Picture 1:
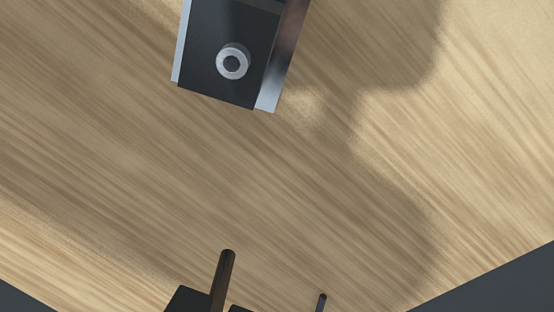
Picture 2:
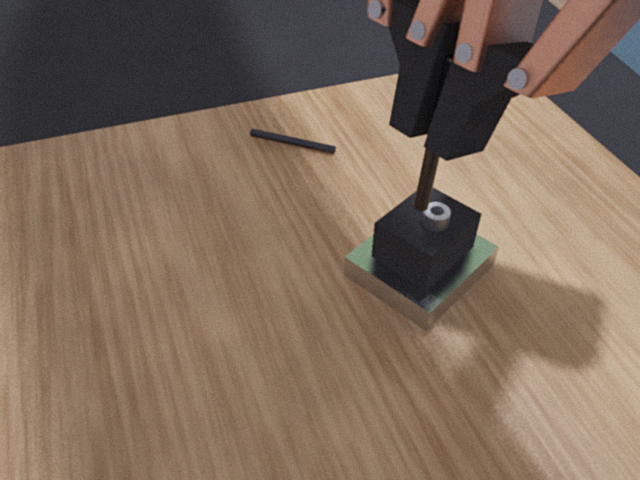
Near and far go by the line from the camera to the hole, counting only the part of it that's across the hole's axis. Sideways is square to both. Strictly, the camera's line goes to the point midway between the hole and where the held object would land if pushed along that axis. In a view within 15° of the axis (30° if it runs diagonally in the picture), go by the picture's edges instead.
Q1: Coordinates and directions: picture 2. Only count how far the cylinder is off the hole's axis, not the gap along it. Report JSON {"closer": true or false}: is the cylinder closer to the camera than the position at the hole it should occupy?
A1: {"closer": true}
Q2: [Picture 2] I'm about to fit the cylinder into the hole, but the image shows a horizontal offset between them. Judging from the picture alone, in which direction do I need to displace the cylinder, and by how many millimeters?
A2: Right, 5.7 mm.
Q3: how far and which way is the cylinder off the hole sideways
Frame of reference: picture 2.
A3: 5.7 mm left
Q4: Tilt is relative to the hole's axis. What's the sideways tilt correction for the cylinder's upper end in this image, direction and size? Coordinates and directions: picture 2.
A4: Left, 2°
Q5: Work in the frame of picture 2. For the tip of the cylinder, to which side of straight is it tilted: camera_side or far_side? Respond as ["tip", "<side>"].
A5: ["tip", "camera_side"]
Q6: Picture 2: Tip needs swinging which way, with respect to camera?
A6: Away from the camera.
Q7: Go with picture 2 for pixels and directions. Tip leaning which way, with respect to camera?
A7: Toward the camera.
